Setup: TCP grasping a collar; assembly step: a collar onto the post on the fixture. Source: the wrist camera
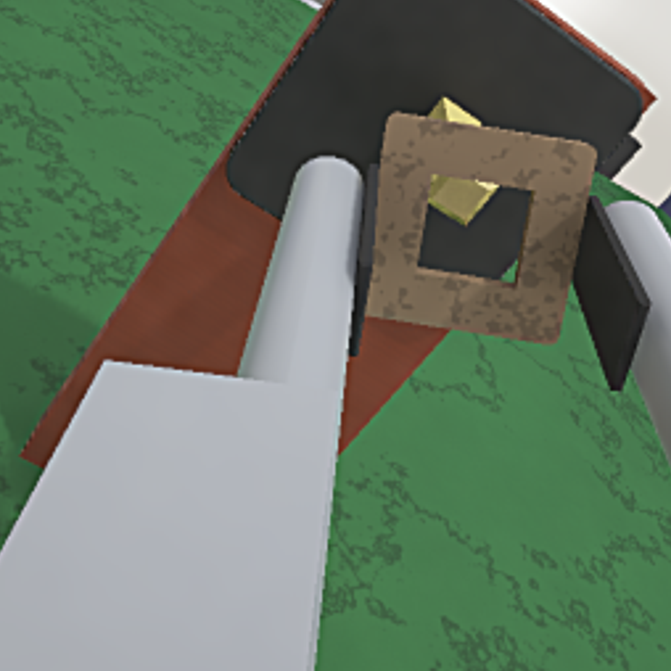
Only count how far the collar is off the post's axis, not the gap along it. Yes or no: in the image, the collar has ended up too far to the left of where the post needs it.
No
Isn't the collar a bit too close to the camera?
No
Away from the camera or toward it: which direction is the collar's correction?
Toward the camera.
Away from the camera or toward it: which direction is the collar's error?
Away from the camera.
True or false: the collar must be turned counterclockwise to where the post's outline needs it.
False
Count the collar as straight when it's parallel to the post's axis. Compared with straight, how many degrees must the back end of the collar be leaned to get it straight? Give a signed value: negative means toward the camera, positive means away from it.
+14°
